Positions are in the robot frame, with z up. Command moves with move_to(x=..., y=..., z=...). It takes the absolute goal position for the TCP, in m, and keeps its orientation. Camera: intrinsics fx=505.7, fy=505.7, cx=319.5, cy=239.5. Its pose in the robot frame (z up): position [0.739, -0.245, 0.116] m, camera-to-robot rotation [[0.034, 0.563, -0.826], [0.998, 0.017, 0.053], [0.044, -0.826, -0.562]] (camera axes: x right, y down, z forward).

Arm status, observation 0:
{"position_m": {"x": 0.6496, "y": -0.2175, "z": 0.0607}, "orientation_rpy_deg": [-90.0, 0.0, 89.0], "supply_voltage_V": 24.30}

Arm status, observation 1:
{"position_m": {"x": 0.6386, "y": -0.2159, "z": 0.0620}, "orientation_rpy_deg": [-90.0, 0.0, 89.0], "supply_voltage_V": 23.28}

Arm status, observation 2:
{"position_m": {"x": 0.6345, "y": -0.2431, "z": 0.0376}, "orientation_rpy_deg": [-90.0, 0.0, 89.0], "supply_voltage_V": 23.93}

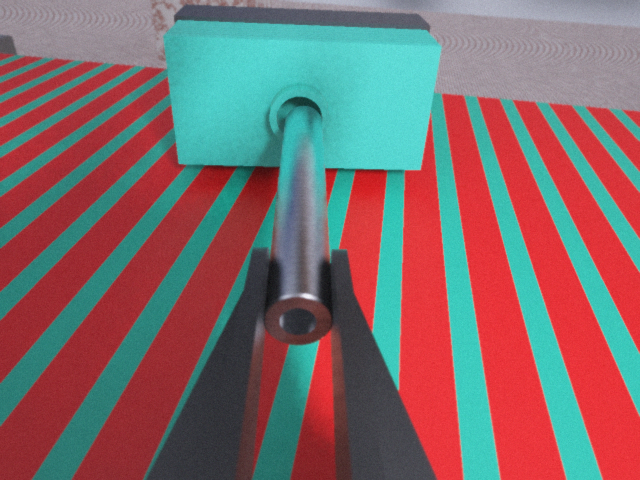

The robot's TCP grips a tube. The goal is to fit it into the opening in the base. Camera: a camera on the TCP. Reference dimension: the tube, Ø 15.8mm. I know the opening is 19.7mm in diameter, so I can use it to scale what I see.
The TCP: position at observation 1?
{"x": 0.6386, "y": -0.2159, "z": 0.0620}
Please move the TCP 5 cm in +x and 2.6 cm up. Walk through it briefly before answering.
Now at {"x": 0.6345, "y": -0.2431, "z": 0.0376}
Move by {"x": 0.0500, "y": 0.0000, "z": 0.0260}
x: 0.6345 + 0.0500 = 0.6845
y: -0.2431 + 0.0000 = -0.2431
z: 0.0376 + 0.0260 = 0.0636
Answer: move_to(x=0.6845, y=-0.2431, z=0.0636)
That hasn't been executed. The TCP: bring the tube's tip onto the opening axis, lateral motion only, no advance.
move_to(x=0.6345, y=-0.2448, z=0.0376)
